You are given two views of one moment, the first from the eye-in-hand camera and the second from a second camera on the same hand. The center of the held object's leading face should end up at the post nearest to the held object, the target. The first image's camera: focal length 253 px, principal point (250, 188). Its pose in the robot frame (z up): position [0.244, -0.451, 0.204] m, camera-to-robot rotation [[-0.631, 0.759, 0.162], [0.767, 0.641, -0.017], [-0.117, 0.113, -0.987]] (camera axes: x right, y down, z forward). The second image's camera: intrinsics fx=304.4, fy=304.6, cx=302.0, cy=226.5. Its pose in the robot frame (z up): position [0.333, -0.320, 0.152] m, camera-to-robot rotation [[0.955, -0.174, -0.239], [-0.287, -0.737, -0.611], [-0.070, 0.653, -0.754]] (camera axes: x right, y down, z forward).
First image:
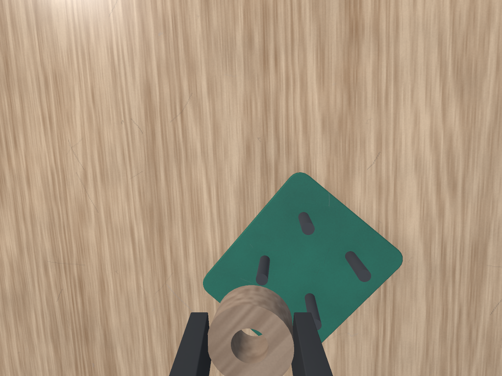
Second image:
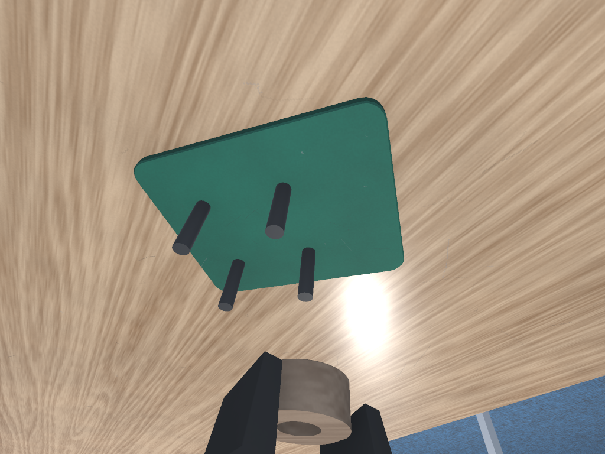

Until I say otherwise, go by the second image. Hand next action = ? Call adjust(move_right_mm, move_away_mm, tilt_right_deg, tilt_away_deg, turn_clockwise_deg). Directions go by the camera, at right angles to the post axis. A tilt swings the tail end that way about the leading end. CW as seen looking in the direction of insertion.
adjust(-1.1, 0.4, 0, 0, 0)
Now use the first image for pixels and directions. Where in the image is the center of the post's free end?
(261, 279)
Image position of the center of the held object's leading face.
(253, 320)
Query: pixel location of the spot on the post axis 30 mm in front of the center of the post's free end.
(256, 314)
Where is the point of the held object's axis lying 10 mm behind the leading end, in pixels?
(250, 338)
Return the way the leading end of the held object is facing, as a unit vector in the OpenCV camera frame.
[0.12, -0.11, 0.99]
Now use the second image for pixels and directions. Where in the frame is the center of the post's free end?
(305, 297)
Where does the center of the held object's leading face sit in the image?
(302, 380)
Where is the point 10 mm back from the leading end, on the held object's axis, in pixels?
(299, 414)
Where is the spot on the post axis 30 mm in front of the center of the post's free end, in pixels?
(299, 371)
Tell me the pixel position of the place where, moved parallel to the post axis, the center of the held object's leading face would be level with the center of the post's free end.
(307, 296)
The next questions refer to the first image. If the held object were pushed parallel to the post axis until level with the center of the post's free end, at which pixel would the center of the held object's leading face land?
(260, 281)
